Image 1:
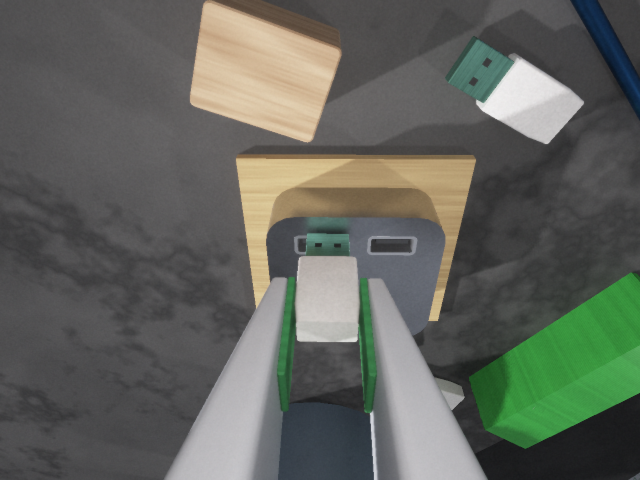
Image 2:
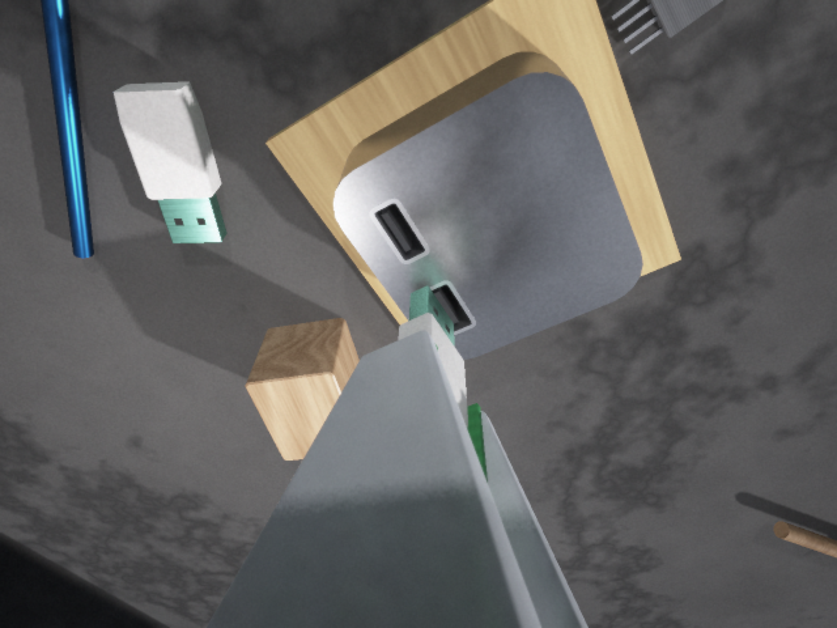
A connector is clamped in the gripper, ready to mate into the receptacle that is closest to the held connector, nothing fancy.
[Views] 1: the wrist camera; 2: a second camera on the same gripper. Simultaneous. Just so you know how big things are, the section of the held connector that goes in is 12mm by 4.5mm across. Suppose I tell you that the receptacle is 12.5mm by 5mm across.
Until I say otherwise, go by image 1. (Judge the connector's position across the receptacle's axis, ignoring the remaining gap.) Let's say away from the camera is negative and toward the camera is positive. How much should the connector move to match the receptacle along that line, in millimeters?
-3.1 mm
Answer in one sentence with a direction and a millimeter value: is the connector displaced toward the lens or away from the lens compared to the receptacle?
It is displaced 3.1 mm toward the lens.
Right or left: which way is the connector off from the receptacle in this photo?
It's off to the right.
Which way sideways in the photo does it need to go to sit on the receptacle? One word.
left
